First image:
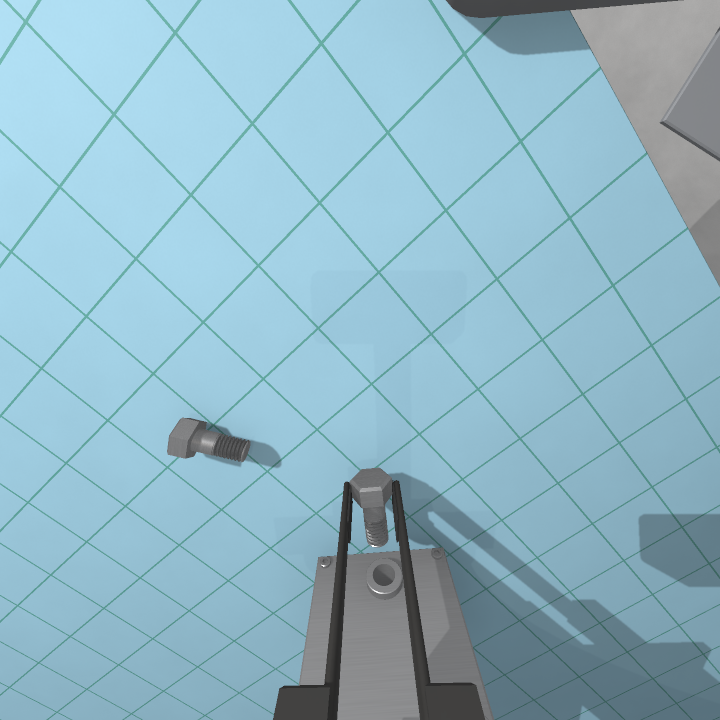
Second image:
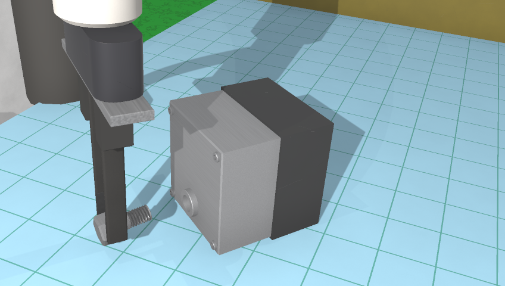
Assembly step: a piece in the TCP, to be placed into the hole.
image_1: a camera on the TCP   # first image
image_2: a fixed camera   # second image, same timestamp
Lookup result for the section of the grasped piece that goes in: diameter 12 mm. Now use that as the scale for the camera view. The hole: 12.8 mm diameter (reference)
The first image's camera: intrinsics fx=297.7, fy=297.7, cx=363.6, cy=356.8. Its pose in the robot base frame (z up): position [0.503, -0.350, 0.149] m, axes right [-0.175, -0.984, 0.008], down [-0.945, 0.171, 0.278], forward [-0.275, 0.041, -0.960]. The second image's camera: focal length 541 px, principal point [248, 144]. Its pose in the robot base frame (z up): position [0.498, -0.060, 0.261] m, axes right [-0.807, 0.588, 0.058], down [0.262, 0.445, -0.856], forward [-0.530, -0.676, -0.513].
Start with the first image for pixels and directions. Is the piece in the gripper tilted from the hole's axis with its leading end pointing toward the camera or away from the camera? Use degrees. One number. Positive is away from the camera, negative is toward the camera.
-5
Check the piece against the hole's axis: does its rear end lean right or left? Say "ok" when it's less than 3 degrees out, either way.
ok
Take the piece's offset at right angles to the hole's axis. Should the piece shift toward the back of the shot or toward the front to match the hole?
Toward the back
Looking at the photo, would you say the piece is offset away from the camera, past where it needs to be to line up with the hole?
No
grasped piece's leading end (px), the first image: [377, 539]
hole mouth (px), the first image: [383, 574]
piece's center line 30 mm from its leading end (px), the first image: [371, 488]
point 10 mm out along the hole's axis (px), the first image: [382, 561]
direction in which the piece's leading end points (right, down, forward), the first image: [0.11, 0.97, 0.19]
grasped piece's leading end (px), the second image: [148, 212]
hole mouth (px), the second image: [186, 203]
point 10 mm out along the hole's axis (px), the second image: [173, 207]
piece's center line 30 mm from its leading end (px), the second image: [107, 228]
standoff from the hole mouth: 29.7 mm
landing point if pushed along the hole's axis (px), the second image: [187, 200]
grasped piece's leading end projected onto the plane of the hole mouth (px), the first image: [381, 581]
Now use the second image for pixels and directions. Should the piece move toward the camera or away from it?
away
